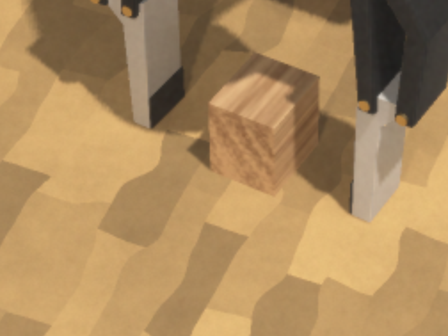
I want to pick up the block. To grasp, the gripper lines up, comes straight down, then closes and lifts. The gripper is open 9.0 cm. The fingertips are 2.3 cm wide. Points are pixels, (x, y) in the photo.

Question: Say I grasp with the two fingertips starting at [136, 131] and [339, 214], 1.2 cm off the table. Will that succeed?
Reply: Yes.
